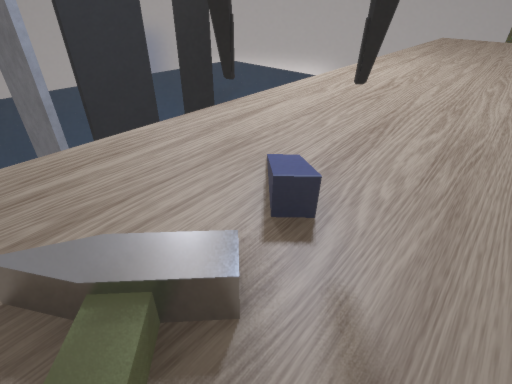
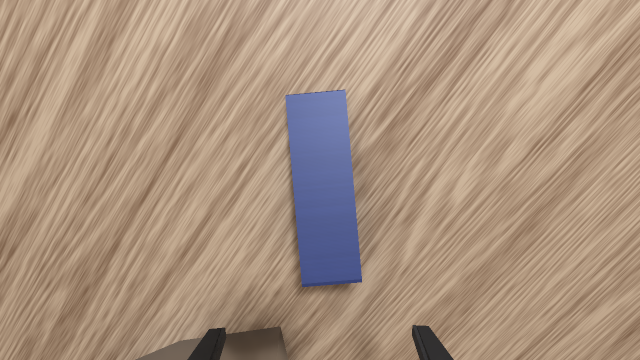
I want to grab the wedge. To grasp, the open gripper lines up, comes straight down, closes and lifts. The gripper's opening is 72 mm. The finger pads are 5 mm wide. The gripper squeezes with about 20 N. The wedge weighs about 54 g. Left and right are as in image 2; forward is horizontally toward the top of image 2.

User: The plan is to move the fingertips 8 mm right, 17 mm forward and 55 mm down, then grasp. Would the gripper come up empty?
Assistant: Yes.
